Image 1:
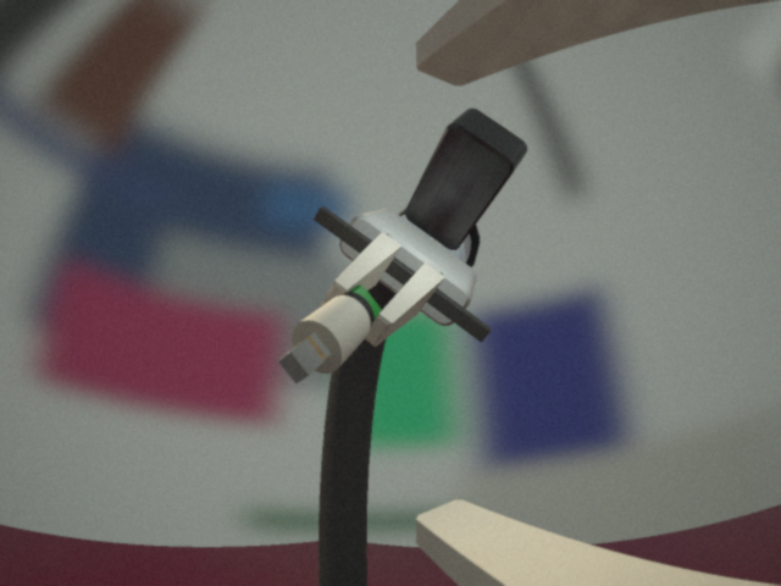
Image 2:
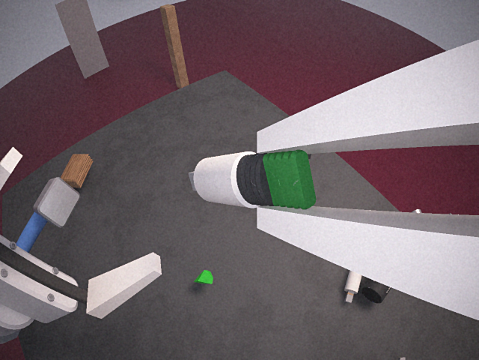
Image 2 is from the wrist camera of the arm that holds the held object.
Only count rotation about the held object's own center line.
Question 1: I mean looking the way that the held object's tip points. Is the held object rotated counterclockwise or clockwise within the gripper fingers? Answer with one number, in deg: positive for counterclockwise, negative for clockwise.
18

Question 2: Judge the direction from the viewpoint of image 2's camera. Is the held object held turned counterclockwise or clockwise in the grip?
counterclockwise

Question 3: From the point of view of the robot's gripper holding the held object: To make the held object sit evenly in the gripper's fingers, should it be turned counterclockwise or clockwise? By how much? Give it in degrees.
18° clockwise

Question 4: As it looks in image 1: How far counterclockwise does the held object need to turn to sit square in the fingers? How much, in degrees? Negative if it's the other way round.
18
